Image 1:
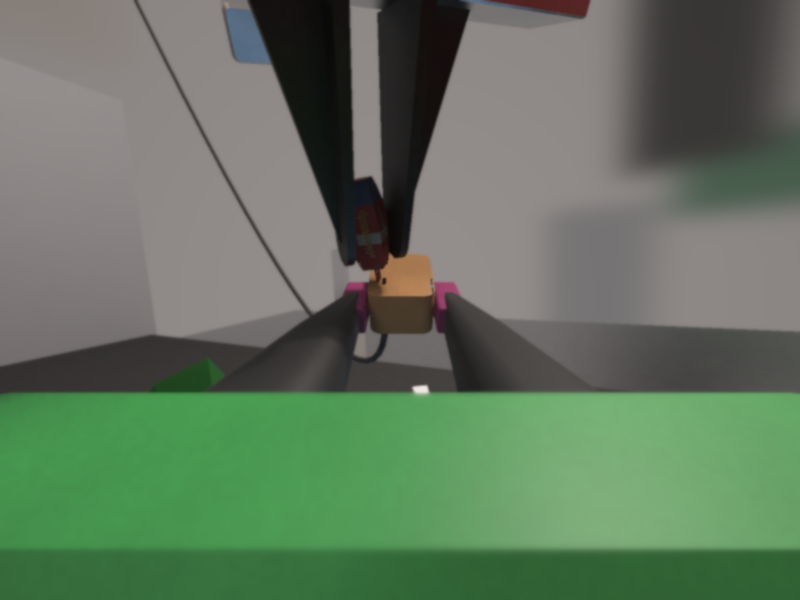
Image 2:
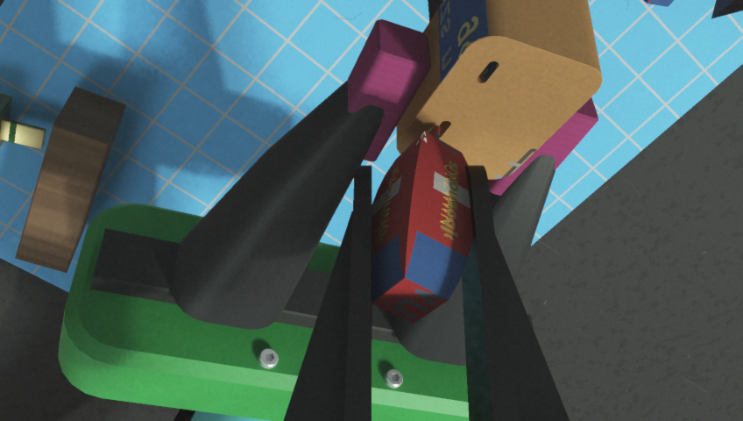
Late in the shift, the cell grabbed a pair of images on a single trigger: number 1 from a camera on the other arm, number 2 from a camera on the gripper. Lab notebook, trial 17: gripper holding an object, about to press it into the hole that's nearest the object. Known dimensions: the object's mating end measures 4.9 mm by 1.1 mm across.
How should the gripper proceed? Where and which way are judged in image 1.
Swing the object's rear end 9 degrees right and 7 degrees to the near side, pivoting on its tip. Turn it 9 degrees counterclockwise, as seen from its rear end. Move the object 1.9 mm right. Then slide it straight in.
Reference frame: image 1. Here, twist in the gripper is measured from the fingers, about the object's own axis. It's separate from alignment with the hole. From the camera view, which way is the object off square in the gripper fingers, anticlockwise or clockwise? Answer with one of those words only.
clockwise
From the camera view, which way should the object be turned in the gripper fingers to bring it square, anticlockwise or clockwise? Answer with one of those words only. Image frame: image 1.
anticlockwise
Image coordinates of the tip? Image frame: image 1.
(379, 279)
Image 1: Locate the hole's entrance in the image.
(384, 281)
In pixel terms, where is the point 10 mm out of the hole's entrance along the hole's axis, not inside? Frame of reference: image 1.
(383, 258)
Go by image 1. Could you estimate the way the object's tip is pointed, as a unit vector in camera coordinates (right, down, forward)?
[0.17, 0.88, 0.44]
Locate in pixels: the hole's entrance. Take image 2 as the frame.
(441, 129)
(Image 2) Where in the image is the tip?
(431, 133)
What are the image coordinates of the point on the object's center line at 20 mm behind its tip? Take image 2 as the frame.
(420, 214)
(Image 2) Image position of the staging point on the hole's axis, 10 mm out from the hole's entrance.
(442, 174)
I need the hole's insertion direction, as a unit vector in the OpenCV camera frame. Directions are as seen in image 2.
[0.02, -0.85, 0.52]
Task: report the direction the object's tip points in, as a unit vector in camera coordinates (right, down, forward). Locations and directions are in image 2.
[0.14, -0.75, 0.65]
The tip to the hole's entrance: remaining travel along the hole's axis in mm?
0.9 mm
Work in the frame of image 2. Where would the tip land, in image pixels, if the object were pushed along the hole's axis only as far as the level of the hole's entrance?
(431, 129)
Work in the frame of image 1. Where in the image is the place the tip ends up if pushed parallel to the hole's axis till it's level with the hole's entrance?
(379, 281)
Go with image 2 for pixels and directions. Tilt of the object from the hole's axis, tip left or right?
Right
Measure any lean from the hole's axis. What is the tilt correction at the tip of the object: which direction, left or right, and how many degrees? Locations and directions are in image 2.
Left, 6°
